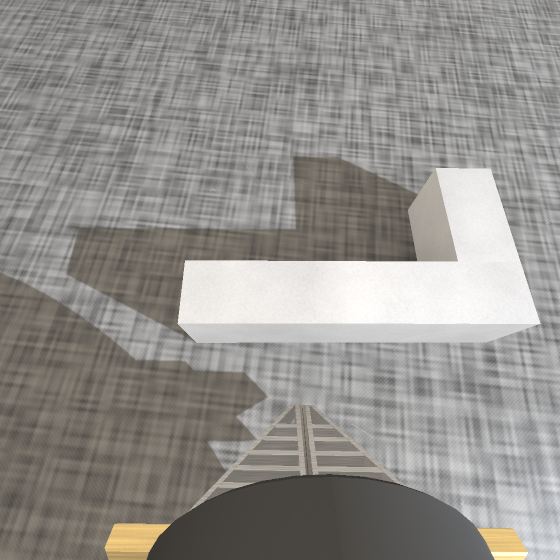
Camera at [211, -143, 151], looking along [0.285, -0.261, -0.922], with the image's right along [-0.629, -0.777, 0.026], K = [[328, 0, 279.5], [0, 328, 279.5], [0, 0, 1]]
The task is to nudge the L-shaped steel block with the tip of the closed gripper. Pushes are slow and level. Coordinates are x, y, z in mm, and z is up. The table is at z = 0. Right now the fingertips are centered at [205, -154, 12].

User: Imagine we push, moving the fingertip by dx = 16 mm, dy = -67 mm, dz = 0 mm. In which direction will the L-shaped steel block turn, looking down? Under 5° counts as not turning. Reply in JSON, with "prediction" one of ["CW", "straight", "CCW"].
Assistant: {"prediction": "straight"}
